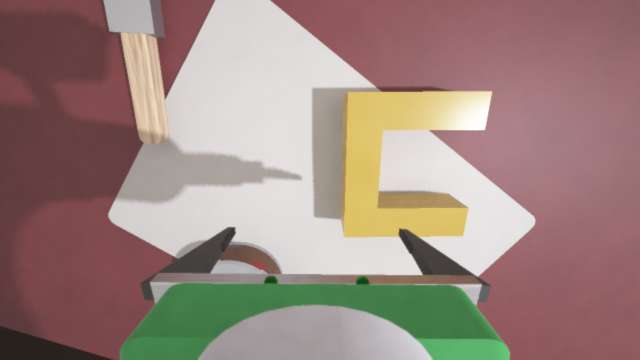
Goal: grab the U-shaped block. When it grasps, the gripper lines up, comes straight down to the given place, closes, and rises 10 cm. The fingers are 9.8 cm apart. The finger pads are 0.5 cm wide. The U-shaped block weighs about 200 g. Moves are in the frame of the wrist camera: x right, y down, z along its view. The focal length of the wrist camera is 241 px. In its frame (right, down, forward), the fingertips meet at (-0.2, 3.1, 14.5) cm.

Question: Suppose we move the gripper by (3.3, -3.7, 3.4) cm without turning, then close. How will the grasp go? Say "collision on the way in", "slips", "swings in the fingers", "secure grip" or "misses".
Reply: misses

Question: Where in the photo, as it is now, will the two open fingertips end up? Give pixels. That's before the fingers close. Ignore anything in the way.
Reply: (295, 169) and (427, 171)

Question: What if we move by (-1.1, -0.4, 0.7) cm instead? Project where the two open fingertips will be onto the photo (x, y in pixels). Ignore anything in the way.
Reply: (222, 221) and (377, 222)

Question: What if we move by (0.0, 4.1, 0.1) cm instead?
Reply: (236, 297) and (397, 298)
